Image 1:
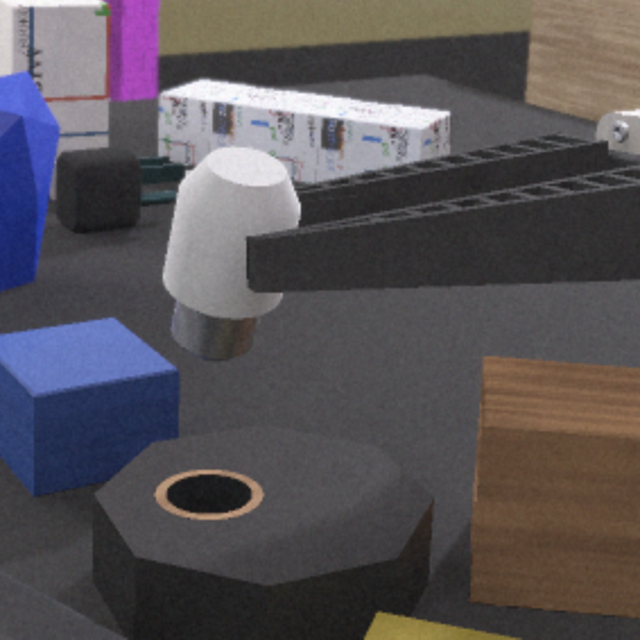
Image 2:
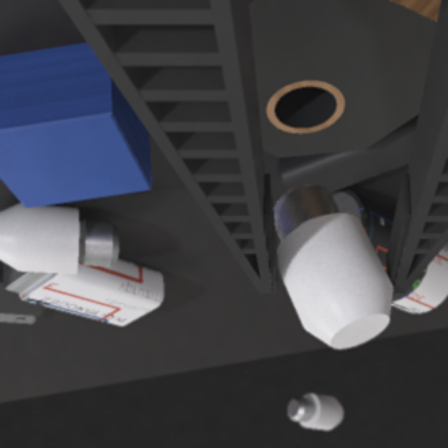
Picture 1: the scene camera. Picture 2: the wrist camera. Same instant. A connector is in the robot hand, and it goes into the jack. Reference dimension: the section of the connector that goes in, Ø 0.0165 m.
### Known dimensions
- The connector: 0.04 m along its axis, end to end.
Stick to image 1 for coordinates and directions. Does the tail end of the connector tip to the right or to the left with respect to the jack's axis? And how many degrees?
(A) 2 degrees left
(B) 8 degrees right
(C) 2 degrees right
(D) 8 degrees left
B
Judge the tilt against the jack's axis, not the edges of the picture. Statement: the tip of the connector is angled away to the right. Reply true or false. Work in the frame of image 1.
false
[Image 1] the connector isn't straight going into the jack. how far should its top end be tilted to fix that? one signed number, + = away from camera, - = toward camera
+13°
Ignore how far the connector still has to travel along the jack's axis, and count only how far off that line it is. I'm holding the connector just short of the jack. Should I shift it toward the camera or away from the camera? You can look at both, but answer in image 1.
I should shift it toward the camera.
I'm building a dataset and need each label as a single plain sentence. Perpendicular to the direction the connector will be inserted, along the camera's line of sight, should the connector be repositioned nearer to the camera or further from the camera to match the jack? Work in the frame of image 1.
It should be repositioned nearer to the camera.
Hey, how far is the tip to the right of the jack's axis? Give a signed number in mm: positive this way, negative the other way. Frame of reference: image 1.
-1
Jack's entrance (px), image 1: (209, 494)
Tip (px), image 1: (210, 344)
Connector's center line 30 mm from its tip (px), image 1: (237, 212)
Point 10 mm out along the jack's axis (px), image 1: (210, 446)
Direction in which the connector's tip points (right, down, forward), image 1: [-0.21, 0.90, 0.39]
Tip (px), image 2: (297, 199)
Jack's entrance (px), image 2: (305, 108)
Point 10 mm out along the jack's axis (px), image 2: (310, 139)
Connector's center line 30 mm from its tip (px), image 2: (343, 297)
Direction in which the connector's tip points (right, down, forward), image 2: [-0.37, -0.86, 0.35]
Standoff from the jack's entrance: 29 mm
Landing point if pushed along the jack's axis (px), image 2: (286, 106)
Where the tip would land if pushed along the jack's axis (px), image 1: (206, 481)
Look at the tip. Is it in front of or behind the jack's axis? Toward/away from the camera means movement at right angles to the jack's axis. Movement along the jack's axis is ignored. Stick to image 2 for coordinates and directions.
In front
